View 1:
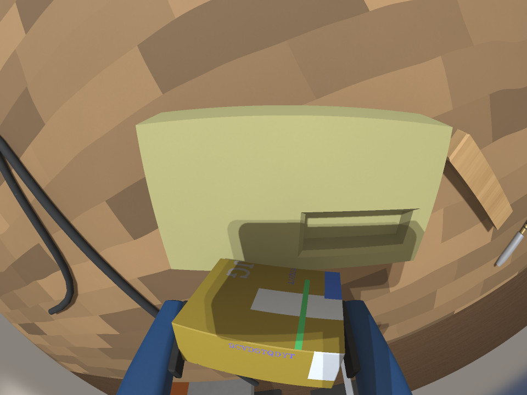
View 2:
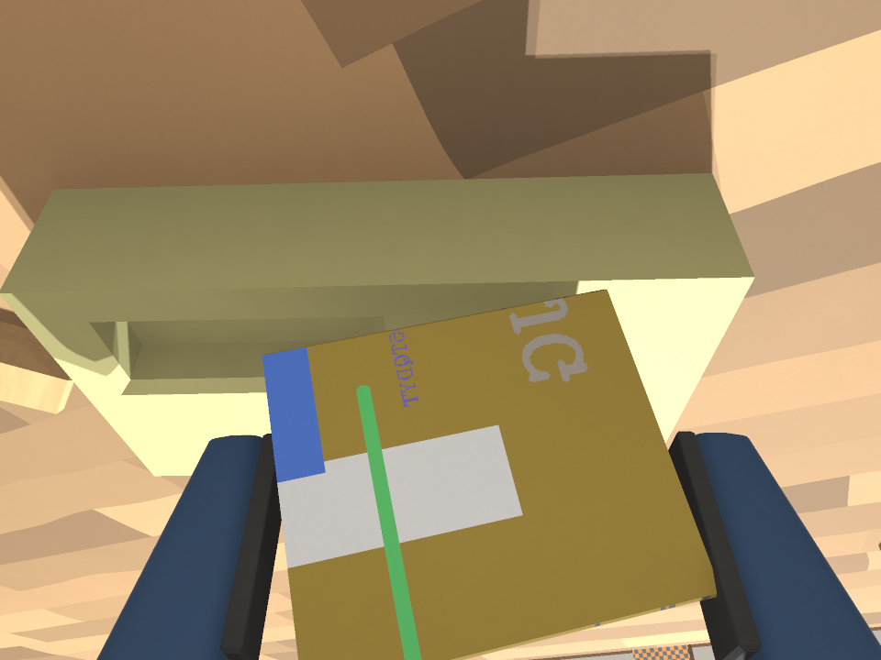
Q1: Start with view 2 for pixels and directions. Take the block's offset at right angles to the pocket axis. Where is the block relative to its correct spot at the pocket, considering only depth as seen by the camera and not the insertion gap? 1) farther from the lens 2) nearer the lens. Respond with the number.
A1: 2
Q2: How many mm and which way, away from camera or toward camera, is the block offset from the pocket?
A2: 22.3 mm toward the camera.
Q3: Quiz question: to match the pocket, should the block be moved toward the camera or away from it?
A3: Away from it
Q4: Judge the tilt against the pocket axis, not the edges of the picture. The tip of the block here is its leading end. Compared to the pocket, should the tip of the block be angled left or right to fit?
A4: Right.
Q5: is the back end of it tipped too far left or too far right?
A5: right
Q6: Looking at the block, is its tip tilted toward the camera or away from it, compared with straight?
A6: toward
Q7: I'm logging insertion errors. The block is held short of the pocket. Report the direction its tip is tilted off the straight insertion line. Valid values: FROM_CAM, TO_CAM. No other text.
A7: TO_CAM
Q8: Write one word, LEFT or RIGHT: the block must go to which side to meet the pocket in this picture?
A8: LEFT
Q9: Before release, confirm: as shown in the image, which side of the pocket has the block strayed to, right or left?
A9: Right
